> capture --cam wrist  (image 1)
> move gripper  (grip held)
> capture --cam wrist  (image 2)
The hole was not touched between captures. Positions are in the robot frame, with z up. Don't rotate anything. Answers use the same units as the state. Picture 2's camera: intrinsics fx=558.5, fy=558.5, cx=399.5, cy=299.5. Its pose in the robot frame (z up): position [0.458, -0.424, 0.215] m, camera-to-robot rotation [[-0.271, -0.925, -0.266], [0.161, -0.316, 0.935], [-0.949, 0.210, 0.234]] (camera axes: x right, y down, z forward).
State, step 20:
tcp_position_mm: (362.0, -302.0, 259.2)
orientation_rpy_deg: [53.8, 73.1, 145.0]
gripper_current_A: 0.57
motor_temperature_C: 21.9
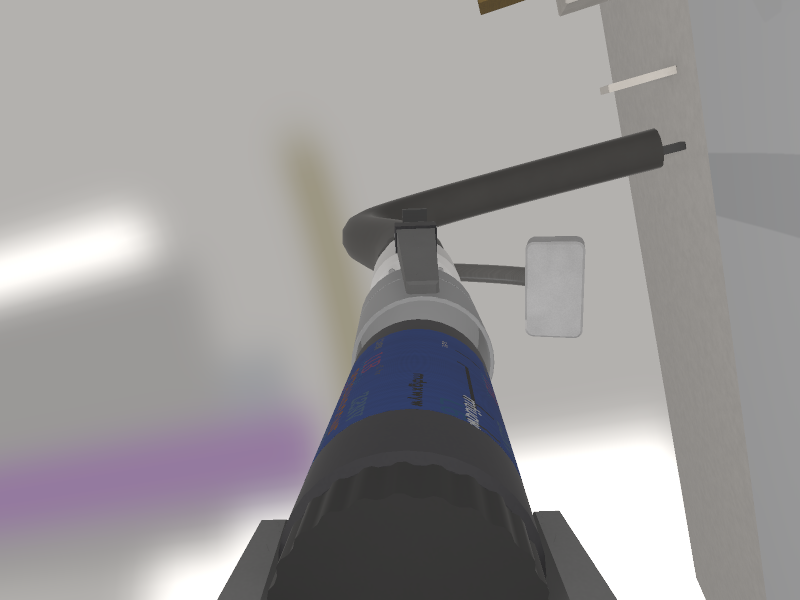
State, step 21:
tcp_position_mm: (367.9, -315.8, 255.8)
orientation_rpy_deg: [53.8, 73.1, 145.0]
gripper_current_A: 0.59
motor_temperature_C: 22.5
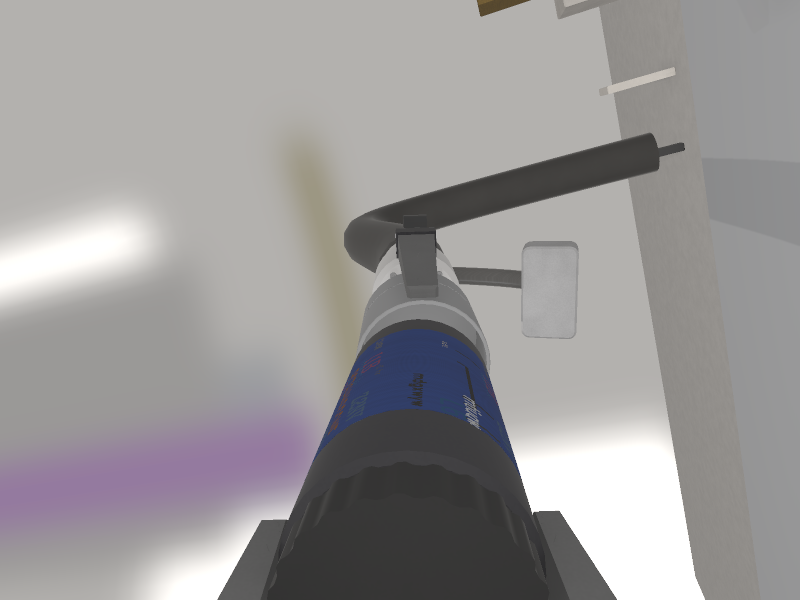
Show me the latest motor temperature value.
22.5 C
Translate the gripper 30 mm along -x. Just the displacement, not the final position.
(-30.0, 0.0, 0.0)
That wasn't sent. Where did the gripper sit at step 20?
(362.0, -302.0, 259.2)
